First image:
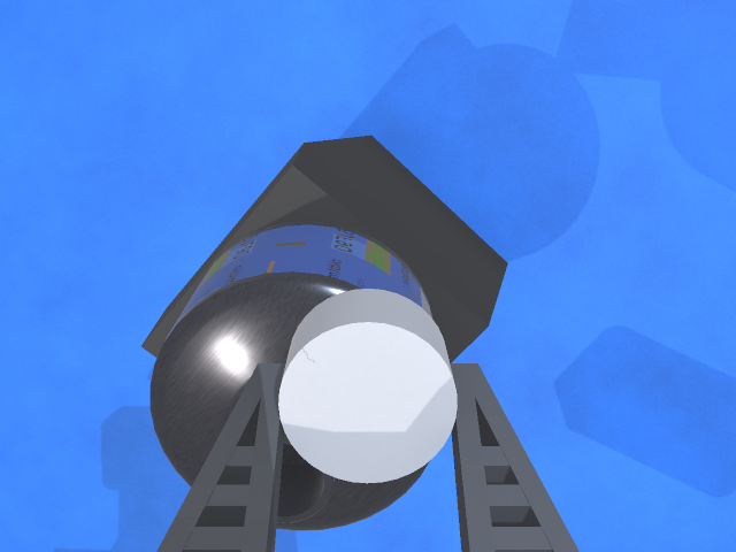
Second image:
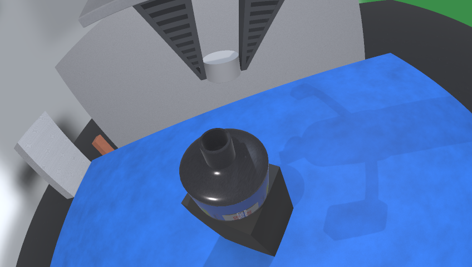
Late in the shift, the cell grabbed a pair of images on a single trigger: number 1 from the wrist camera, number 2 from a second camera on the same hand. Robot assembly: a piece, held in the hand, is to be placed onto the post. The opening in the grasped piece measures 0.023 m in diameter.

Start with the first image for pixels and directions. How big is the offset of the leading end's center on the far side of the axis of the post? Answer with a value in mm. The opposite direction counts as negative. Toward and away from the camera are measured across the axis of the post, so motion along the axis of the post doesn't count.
-42.4
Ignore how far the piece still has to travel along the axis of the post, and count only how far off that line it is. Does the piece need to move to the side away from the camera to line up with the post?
Yes
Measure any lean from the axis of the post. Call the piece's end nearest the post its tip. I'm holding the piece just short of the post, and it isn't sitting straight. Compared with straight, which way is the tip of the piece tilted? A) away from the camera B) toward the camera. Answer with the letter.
A
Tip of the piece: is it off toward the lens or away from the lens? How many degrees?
Away from the lens, 4°
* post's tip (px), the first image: (280, 480)
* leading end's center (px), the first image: (367, 363)
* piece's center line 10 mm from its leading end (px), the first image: (367, 390)
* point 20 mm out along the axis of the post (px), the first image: (265, 547)
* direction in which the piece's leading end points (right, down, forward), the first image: [0.00, -0.31, 0.95]
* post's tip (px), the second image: (214, 139)
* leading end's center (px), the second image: (223, 74)
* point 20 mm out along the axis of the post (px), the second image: (207, 118)
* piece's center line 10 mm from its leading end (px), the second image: (221, 62)
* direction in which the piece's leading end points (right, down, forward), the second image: [0.12, 0.72, 0.69]
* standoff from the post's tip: 22.4 mm
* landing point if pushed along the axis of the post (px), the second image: (228, 98)
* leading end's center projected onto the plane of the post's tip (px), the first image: (371, 307)
